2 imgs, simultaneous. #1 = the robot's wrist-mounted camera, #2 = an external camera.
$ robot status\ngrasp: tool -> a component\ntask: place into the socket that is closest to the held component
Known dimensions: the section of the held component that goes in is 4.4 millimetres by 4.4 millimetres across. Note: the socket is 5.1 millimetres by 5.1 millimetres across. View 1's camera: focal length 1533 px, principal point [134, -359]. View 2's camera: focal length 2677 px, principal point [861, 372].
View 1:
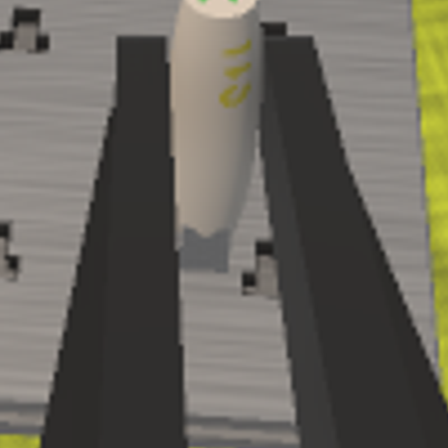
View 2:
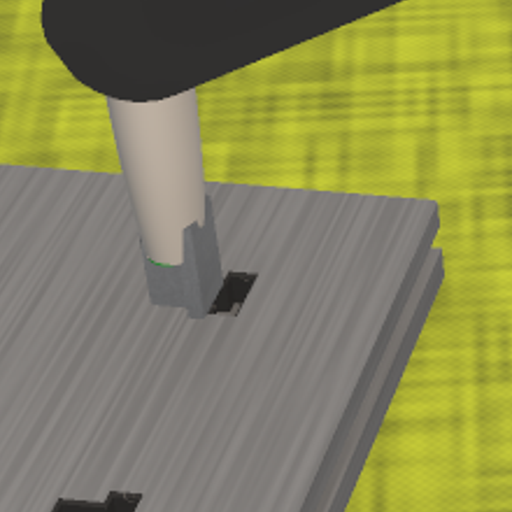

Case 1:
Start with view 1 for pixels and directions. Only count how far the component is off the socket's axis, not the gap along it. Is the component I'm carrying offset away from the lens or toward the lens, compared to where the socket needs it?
It's offset toward the lens.

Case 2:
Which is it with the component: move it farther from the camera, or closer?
Move it farther from the camera, 1.0 mm.

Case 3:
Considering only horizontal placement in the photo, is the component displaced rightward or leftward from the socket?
It's displaced leftward.
